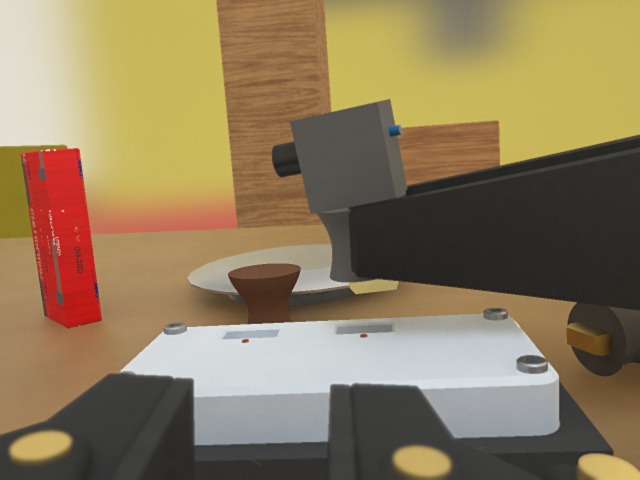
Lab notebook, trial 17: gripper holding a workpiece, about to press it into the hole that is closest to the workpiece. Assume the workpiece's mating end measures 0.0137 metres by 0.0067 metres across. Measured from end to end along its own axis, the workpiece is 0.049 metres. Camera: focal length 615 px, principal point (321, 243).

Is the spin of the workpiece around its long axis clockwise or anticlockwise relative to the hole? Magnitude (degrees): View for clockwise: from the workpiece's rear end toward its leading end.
14 degrees clockwise

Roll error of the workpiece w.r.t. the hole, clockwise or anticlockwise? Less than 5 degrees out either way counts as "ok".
clockwise

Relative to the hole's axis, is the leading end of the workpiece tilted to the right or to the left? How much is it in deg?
8 degrees right

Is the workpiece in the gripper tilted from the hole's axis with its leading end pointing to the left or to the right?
right

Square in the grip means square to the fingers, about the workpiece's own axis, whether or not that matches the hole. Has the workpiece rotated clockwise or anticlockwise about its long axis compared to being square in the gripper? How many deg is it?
16 degrees clockwise

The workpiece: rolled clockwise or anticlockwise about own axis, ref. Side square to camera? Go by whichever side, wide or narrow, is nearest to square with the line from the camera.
clockwise

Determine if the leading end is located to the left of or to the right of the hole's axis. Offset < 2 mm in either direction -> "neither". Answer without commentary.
right

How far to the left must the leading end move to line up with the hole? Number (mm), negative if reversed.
4.5

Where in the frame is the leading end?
(378, 288)

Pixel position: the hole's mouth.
(364, 327)

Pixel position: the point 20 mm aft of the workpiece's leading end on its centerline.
(363, 218)

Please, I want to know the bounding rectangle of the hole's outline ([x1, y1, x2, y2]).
[335, 322, 392, 333]

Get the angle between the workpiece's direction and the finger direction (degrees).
99

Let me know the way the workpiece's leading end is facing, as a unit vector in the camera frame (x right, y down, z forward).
[0.21, 0.96, 0.20]

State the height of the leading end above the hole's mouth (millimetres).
11.1

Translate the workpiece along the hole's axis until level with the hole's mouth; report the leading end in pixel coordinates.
(380, 327)

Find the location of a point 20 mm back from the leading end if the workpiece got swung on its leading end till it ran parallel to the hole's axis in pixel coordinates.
(373, 216)

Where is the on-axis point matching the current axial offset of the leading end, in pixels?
(361, 289)

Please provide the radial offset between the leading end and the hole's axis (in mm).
4.5
